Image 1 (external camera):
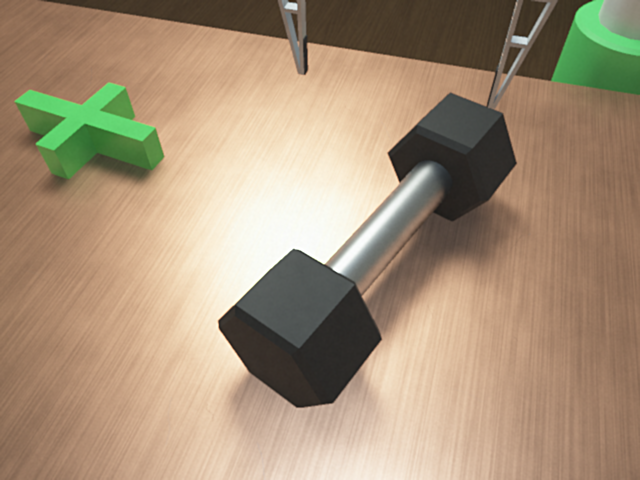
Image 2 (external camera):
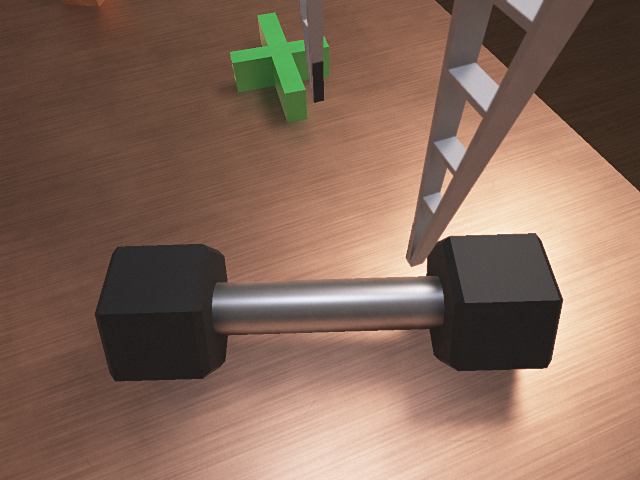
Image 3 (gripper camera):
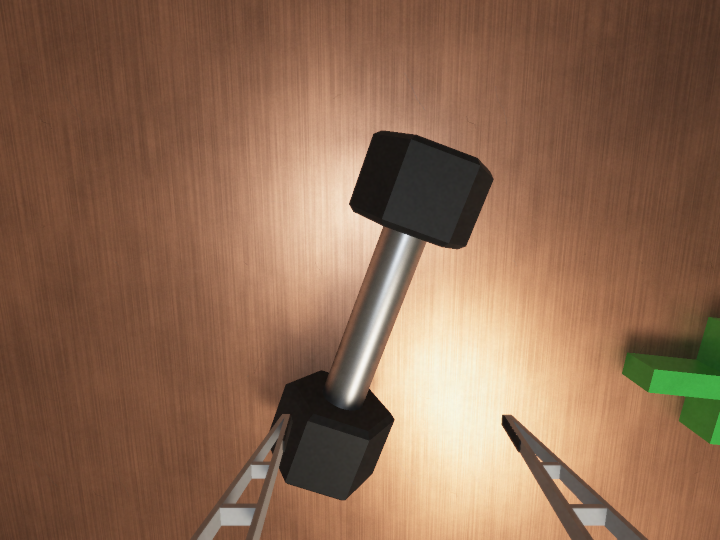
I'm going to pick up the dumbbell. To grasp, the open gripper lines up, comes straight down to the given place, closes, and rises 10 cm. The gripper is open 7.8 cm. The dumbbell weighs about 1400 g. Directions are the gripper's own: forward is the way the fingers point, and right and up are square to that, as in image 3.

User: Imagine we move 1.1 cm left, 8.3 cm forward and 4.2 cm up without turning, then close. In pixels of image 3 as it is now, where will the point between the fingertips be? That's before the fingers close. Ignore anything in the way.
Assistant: (364, 266)

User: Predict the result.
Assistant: It swings in the fingers, since they grip too far from its center of mass.
